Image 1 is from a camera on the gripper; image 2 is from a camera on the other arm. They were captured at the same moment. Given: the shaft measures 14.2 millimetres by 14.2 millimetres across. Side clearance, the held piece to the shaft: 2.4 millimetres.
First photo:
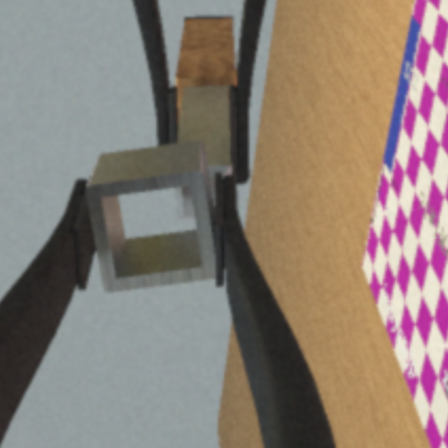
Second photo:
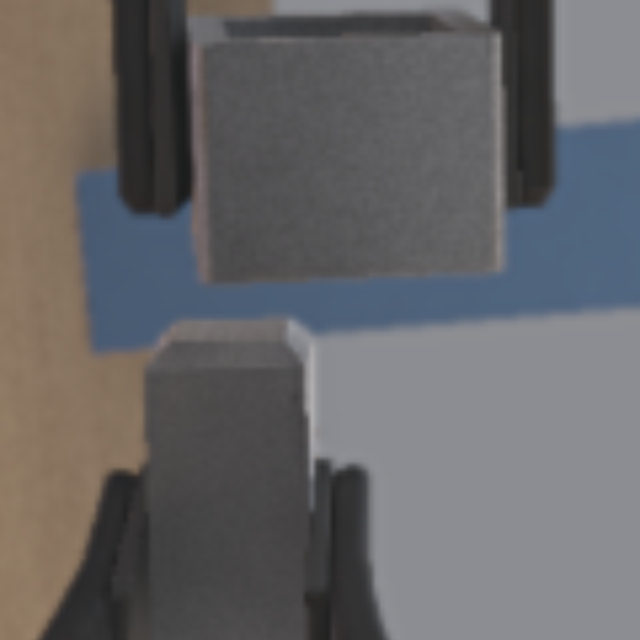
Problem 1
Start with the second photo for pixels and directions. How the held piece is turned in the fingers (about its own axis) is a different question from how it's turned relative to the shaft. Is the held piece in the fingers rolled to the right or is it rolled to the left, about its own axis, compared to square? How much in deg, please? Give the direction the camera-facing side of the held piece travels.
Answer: Right, 7°
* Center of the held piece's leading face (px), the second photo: (341, 250)
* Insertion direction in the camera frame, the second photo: [0.02, 0.99, 0.12]

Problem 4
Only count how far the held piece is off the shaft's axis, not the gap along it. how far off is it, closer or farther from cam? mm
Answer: closer, 4 mm
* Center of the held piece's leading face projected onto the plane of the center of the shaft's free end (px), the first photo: (160, 183)

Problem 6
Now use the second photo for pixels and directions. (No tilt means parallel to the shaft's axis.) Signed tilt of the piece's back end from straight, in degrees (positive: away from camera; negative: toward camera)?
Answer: -2°

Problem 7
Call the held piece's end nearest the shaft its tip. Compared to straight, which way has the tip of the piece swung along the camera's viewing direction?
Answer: Away from the camera
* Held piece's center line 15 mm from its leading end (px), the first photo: (154, 223)

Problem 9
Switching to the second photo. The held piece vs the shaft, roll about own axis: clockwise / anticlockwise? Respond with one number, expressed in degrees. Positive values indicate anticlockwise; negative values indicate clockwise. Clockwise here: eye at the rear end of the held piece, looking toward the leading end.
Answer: +7
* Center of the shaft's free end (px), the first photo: (202, 195)
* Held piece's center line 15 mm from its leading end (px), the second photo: (336, 80)
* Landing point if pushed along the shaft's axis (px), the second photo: (343, 335)
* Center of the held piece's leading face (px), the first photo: (158, 196)
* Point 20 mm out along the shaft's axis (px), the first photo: (201, 234)
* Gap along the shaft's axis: 8 mm
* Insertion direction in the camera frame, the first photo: [-0.02, -0.25, 0.97]
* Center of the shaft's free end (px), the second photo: (230, 330)
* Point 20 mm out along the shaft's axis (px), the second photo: (222, 107)
